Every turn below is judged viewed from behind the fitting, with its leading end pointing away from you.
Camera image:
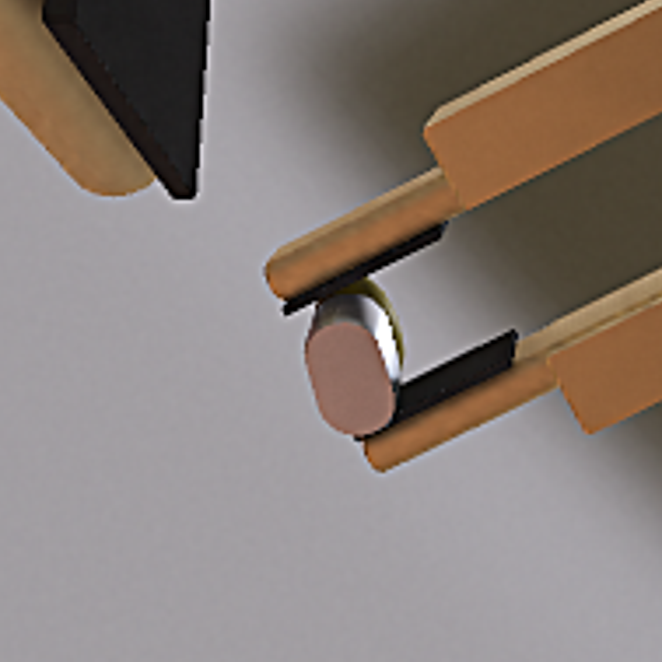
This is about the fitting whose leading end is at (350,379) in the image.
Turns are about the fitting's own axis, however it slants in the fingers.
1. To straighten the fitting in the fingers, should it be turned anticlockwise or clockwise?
clockwise
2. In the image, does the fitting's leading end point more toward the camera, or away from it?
toward
